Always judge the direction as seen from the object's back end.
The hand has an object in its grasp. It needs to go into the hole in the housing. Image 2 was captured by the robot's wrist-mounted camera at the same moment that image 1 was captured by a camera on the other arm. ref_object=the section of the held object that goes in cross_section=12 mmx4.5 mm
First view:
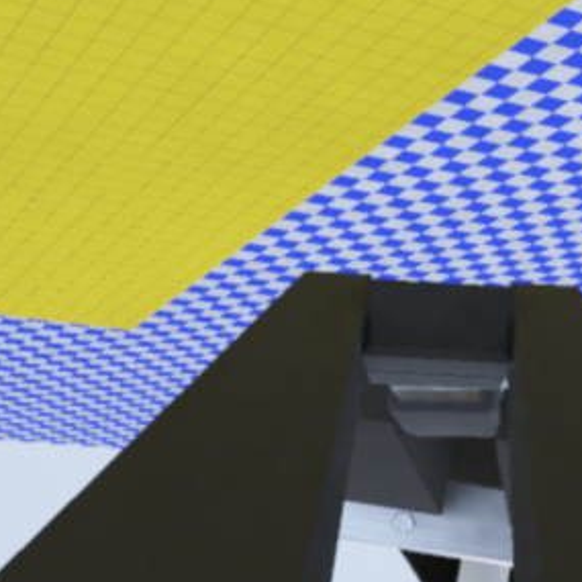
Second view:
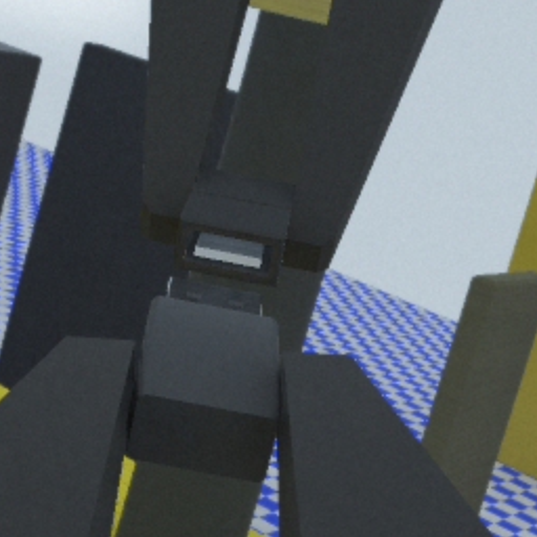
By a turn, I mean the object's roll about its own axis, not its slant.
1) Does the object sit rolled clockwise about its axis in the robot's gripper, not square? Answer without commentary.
Yes
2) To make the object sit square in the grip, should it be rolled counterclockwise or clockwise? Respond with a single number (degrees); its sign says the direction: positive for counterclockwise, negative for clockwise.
+7.4
